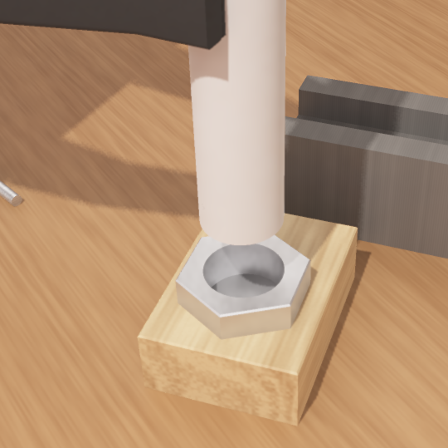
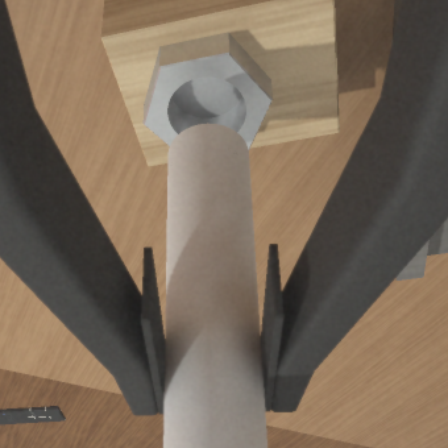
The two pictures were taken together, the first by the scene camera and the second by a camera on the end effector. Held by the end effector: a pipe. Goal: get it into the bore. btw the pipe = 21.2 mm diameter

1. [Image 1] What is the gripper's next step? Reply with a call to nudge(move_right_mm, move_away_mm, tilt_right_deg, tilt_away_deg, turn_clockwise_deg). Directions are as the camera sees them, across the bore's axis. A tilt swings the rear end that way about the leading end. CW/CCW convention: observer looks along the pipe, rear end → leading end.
nudge(0.0, -0.1, -1, 0, 0)
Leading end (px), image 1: (241, 217)
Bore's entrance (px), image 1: (243, 269)
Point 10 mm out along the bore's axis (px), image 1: (242, 240)
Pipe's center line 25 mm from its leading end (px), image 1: (239, 134)
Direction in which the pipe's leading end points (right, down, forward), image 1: [0.01, 0.75, 0.66]
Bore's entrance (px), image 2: (207, 112)
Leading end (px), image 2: (208, 157)
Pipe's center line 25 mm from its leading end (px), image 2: (210, 230)
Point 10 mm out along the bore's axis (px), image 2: (207, 138)
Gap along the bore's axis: 0.017 m
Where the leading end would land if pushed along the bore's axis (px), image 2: (207, 112)
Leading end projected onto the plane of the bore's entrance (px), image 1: (243, 269)
